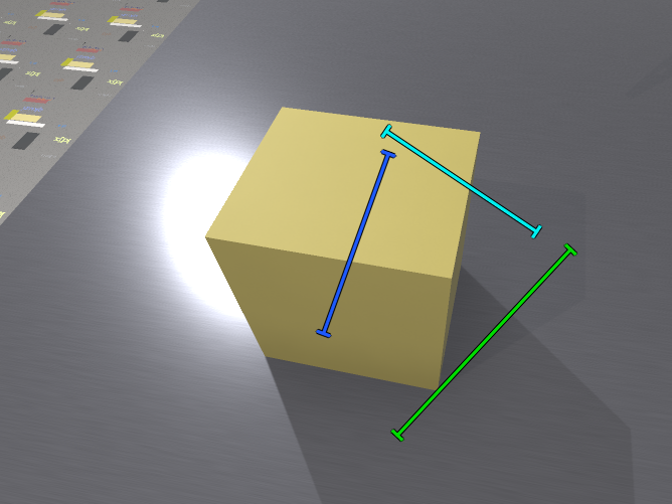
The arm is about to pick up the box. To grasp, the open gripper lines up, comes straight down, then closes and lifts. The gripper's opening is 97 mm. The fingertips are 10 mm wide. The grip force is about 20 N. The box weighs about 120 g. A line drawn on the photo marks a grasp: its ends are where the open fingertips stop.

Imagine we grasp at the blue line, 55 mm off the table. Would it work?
Yes
